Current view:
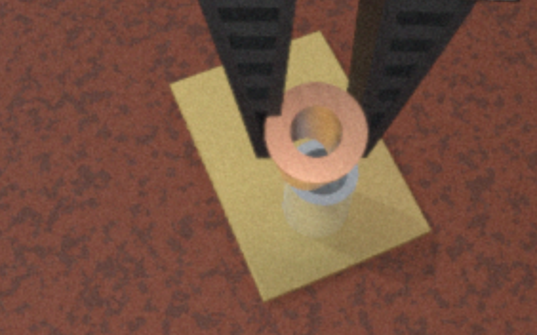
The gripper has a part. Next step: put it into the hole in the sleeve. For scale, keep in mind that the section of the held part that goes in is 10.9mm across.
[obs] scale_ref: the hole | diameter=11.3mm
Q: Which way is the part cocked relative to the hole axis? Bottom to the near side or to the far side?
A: Far side
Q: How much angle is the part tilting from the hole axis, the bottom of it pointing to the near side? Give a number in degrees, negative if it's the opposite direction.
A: -17
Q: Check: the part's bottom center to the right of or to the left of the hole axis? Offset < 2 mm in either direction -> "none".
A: Left
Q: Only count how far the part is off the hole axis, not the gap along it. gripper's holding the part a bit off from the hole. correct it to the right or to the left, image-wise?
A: to the right
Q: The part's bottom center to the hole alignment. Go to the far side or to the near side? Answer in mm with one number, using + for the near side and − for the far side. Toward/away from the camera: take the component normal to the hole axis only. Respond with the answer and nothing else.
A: -13
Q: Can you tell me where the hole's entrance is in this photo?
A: [322, 171]
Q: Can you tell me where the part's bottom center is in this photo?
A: [306, 159]
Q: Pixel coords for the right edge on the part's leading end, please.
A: [337, 164]
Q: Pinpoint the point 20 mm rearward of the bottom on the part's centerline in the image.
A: [314, 138]
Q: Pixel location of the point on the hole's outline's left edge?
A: [297, 167]
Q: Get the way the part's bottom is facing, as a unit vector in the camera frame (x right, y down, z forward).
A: [0.11, 0.18, 0.98]
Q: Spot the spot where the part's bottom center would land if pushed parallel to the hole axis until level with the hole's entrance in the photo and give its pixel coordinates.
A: [297, 223]
